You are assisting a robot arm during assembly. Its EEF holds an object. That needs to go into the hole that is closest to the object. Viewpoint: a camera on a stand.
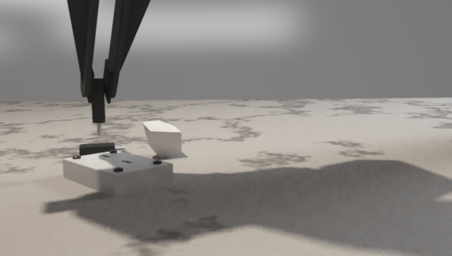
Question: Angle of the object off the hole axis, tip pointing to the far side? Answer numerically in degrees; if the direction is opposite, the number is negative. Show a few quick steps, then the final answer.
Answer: If it were straight, the object would be seen about 82° from end-on
It's seen about 84° from end-on
Its upper end leans 84 - 82 = 2° to the far side, so its tip points to the near side
Answer: -2
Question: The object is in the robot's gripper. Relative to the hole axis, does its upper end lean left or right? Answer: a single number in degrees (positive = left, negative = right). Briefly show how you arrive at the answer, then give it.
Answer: Tip at [99, 135]
30 mm back along its center line: [97, 79]
If it were straight, that would be at [96, 79]
The difference has a component of 0.2 px right
At about 1.96 px/mm, that's 0.2 / 1.96 = 0.1 mm
Its upper end leans asin(0.1 / 30) = 0° that way
Answer: 0
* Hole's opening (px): [105, 156]
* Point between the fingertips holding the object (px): [96, 94]
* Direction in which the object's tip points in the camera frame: [0.02, 1.00, 0.09]
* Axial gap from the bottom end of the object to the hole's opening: 12.3 mm
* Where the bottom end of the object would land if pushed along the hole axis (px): [101, 157]
